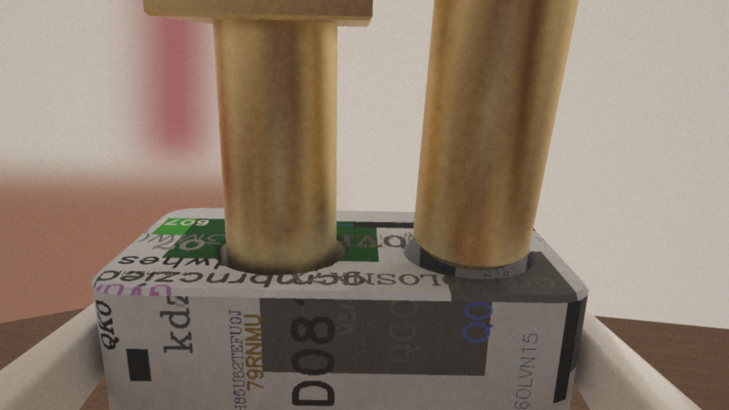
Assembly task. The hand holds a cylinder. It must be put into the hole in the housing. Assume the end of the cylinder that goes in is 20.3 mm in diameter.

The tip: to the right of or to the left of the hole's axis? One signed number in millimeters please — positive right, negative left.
0.4
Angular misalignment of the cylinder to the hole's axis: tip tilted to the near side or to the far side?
far side
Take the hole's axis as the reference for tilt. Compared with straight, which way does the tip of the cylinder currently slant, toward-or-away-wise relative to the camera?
Away from the camera
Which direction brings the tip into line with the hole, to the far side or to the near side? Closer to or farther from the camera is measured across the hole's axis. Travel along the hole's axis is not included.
far side
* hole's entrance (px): (466, 251)
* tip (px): (468, 246)
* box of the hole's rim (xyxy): [403, 230, 531, 277]
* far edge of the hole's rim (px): (468, 230)
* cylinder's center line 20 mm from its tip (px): (484, 139)
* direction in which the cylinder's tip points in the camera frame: [-0.04, 0.90, 0.43]
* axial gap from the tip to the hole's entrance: 2.5 mm
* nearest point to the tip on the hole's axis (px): (467, 238)
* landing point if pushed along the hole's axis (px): (467, 259)
